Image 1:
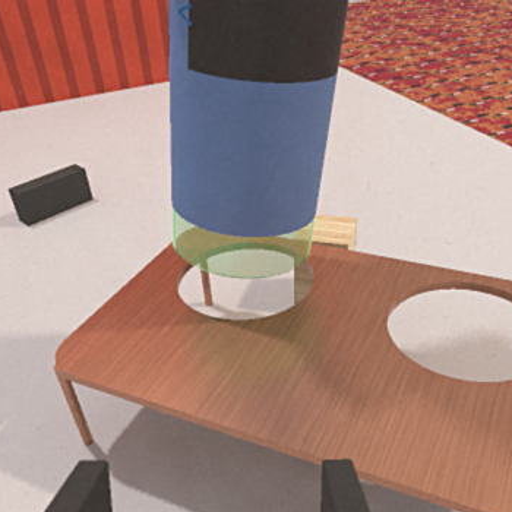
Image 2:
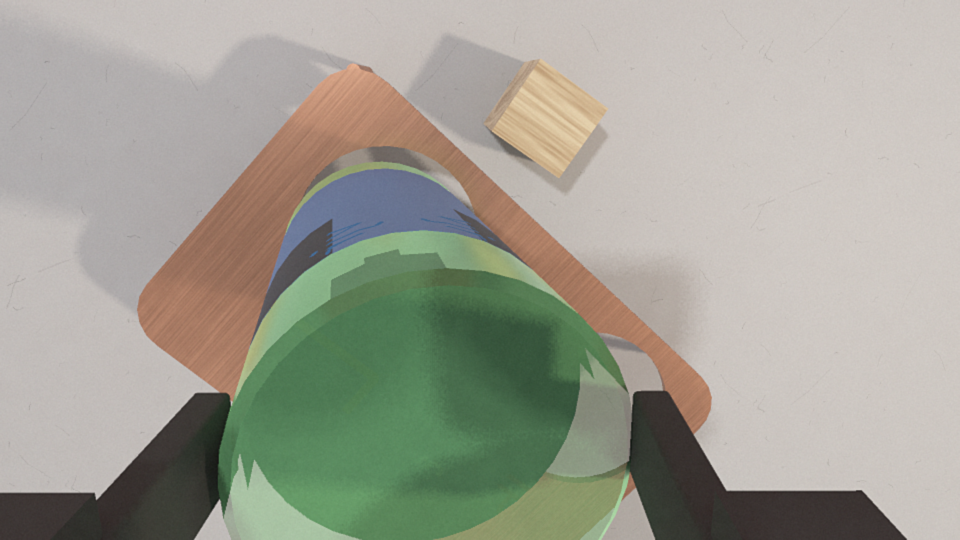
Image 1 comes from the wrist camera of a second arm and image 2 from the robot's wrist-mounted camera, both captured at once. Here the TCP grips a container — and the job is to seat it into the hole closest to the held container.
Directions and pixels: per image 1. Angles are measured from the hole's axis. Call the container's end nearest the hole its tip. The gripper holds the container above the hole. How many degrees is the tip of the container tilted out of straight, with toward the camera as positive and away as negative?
+2°
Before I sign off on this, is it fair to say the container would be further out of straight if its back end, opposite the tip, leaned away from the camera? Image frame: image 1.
Yes
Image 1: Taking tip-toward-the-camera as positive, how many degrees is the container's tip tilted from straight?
2 degrees
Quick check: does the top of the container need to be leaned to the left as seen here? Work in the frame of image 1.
Yes.
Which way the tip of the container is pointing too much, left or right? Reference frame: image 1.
It points too much to the left.
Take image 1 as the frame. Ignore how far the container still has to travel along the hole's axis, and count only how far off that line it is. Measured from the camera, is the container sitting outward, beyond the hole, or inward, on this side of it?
Inward
